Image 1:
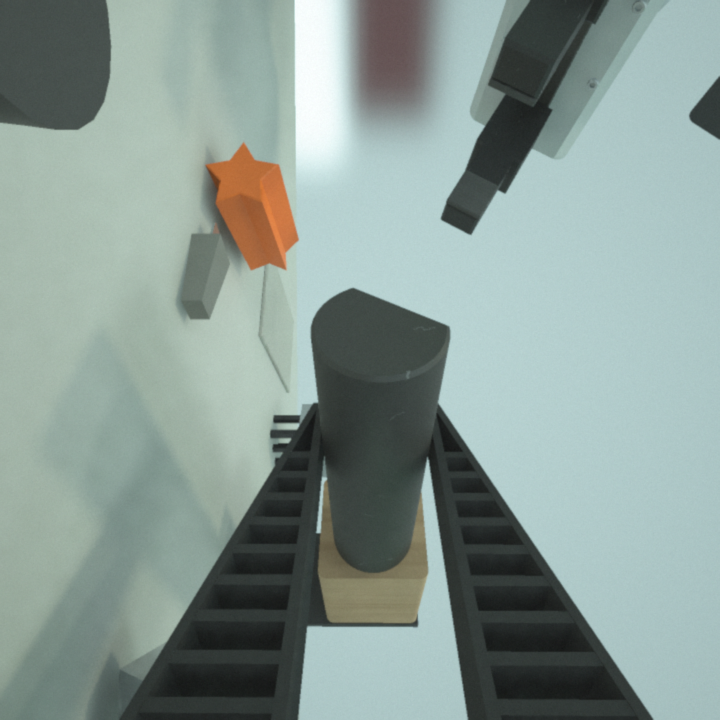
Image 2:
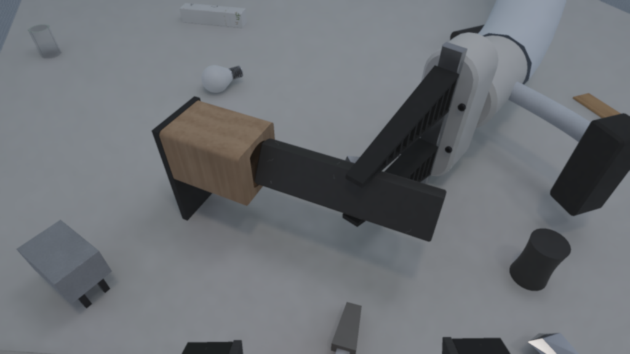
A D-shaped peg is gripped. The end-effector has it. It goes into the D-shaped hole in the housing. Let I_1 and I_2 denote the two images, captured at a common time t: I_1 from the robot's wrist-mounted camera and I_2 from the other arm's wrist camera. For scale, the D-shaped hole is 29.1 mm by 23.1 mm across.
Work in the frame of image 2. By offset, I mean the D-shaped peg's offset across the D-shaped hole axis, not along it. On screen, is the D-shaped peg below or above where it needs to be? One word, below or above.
above
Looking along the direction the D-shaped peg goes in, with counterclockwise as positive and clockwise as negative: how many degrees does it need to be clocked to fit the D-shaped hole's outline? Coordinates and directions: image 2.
32°
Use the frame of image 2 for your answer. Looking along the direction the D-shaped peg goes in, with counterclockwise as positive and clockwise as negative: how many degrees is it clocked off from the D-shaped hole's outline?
-32°
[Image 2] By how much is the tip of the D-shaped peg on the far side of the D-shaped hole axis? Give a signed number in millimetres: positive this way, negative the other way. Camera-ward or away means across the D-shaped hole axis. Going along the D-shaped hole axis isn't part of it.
+2.4
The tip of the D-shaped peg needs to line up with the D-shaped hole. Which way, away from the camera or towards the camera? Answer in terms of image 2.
Towards
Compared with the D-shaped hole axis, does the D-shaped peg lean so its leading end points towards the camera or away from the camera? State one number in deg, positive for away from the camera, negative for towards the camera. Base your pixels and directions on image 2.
0
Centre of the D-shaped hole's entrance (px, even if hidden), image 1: (372, 524)
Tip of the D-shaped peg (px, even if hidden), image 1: (372, 533)
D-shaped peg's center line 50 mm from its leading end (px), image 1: (375, 461)
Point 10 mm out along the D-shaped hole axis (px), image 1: (373, 512)
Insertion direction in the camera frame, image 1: [0.01, 0.68, 0.73]
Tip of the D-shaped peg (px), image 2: (263, 161)
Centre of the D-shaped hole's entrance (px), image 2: (259, 164)
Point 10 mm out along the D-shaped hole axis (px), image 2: (274, 169)
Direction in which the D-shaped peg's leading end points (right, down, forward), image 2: [-0.91, -0.29, 0.29]
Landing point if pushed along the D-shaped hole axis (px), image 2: (262, 160)
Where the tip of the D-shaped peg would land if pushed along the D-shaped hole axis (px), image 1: (372, 534)
